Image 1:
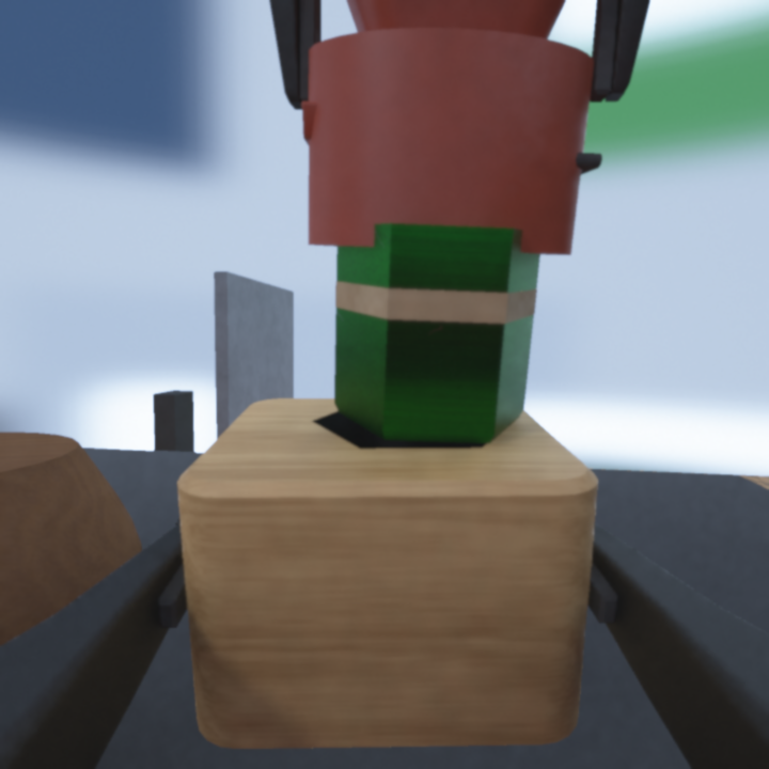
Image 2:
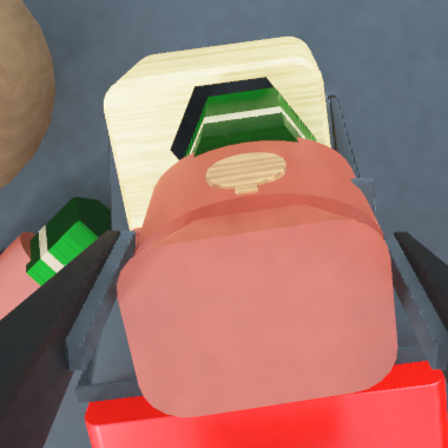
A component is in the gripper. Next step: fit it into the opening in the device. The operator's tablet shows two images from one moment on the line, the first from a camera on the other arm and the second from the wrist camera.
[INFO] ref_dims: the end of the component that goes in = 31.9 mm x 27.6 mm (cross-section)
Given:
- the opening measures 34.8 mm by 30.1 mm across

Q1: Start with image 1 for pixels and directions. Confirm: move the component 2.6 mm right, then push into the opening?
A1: Not yet. That move goes the wrong way. Swing the component's back end 2 degrees left and 2 degrees away from the camera, pivoting on its tip. Shift the component 2.6 mm left. Then slide it straight in.

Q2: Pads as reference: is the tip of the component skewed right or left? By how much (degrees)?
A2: 2 degrees left
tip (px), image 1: (428, 415)
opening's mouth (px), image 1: (413, 420)
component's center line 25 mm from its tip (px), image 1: (438, 262)
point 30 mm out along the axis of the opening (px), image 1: (415, 238)
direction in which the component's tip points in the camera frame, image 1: [-0.04, 0.97, 0.24]
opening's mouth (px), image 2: (239, 140)
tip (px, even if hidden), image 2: (249, 144)
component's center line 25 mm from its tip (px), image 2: (252, 187)
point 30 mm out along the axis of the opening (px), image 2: (233, 188)
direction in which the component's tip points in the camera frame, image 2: [-0.06, -0.29, 0.96]
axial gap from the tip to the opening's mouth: 1.2 mm
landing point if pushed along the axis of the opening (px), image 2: (249, 142)
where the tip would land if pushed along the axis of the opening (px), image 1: (428, 421)

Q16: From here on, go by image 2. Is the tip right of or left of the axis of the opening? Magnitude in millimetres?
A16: 2.6 mm right

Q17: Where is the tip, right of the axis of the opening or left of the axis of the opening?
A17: right
